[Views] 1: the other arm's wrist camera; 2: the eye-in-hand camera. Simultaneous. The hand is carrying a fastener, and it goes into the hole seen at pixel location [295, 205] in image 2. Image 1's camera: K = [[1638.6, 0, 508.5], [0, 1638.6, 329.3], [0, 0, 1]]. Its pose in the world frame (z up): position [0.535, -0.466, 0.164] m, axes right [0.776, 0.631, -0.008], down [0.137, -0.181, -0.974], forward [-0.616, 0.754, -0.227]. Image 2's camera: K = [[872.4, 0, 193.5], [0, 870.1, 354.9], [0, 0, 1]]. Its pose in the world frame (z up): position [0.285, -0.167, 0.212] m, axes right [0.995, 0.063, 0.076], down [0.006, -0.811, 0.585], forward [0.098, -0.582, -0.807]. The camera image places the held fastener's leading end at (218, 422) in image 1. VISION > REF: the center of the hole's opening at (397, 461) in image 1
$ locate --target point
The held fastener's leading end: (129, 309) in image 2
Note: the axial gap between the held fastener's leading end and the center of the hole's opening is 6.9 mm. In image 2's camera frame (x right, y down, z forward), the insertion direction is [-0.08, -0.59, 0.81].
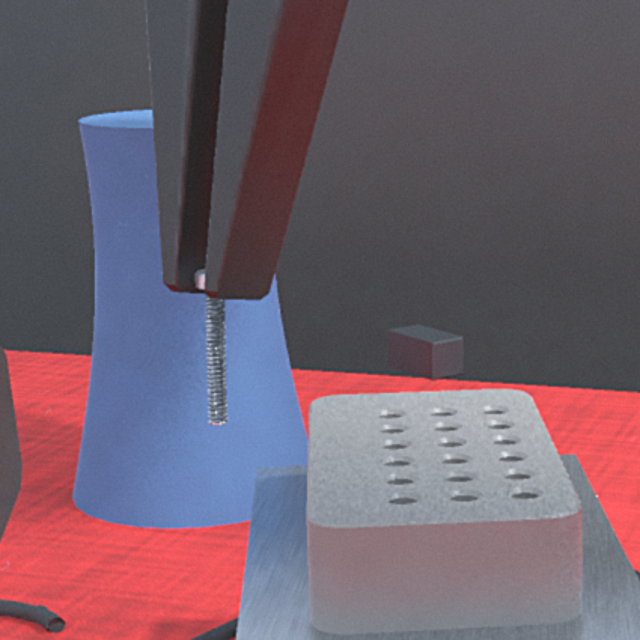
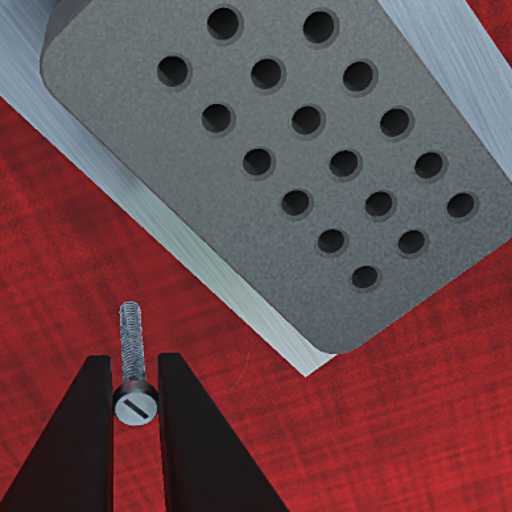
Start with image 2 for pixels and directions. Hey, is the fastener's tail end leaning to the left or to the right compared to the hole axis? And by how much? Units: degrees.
right, 1°
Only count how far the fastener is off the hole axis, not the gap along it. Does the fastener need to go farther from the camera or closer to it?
Closer to the camera, by 11.6 mm.
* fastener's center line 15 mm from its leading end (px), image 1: (216, 350)
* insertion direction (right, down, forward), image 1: [0.01, 0.97, 0.23]
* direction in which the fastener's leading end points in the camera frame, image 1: [-0.02, 0.97, 0.22]
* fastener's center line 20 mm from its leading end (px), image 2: (133, 370)
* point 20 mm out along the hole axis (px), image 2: (316, 257)
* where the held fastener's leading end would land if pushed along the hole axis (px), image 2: (129, 290)
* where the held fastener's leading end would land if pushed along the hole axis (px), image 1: (219, 455)
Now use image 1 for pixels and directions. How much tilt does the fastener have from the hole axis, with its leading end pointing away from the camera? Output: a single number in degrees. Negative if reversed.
0
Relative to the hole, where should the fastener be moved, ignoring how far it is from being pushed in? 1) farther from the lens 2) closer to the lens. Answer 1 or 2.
2
